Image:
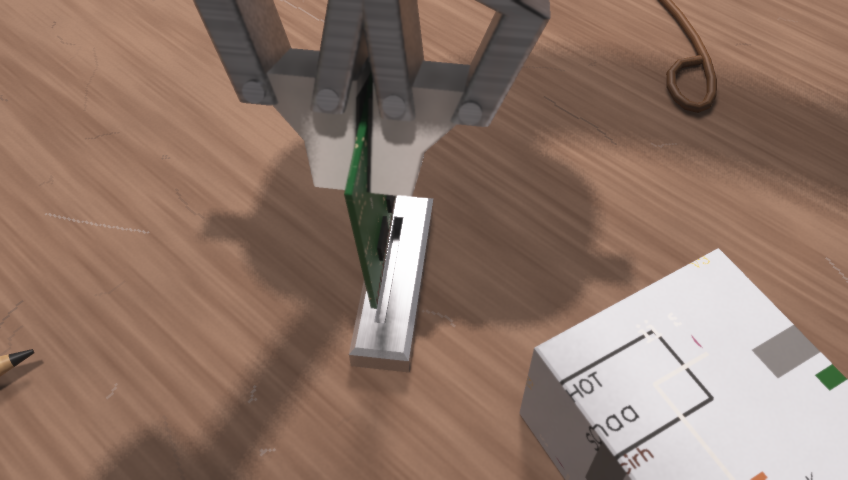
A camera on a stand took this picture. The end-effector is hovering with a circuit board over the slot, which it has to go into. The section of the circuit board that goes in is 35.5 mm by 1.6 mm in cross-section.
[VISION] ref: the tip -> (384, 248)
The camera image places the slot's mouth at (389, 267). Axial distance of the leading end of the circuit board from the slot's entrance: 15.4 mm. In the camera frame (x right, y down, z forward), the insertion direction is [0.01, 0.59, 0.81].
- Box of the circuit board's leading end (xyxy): [370, 192, 397, 309]
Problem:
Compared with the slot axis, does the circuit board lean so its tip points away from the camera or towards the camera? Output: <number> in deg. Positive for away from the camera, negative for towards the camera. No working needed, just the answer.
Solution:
7.0
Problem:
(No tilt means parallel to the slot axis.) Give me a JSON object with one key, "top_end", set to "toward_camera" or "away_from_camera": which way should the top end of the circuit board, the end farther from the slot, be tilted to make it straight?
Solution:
{"top_end": "away_from_camera"}
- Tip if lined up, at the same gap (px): (387, 235)
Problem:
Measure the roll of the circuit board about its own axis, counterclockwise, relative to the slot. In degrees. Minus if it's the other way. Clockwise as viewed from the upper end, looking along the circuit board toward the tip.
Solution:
-0.7
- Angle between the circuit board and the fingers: 31.1 deg
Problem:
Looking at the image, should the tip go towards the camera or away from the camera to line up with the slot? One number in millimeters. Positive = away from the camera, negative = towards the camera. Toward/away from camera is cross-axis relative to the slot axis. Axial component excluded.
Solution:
4
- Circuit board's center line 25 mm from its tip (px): (376, 198)
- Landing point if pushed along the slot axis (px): (387, 279)
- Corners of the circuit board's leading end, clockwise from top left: (392, 192), (397, 192), (376, 309), (370, 308)
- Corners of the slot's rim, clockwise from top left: (394, 216), (403, 217), (384, 322), (375, 321)
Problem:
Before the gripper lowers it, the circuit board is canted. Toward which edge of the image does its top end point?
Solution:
Left
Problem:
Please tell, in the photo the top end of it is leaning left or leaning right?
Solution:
left
